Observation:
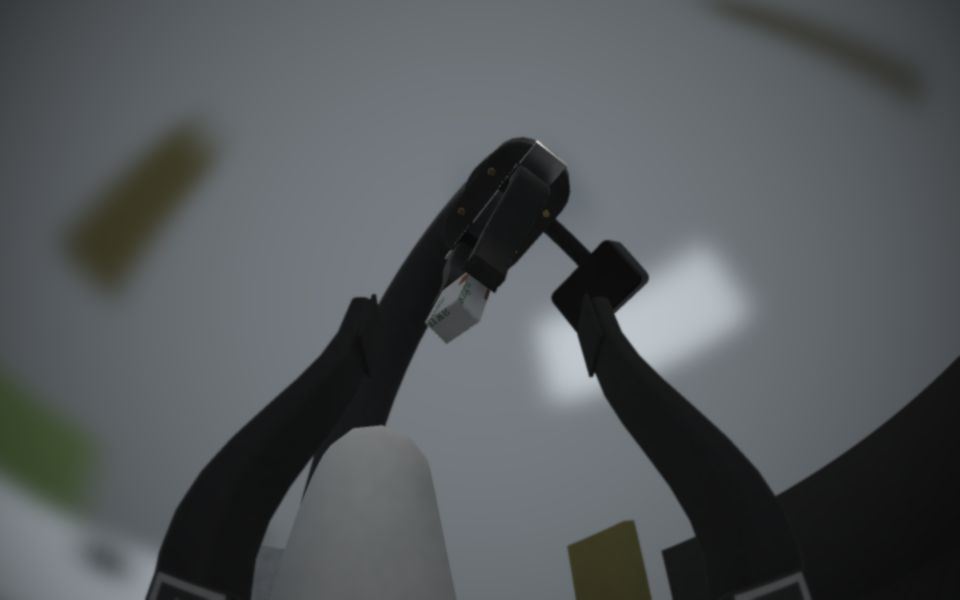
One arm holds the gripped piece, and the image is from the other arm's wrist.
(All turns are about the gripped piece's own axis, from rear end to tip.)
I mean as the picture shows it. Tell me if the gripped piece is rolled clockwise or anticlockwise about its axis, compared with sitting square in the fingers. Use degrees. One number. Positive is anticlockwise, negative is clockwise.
-12
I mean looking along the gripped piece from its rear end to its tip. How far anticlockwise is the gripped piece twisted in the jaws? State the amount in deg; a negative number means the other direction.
12
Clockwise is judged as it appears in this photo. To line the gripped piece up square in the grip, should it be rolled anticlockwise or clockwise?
anticlockwise
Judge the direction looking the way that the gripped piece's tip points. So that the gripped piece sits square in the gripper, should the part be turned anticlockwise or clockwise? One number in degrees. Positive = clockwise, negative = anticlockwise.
12
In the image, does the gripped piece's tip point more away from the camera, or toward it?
toward
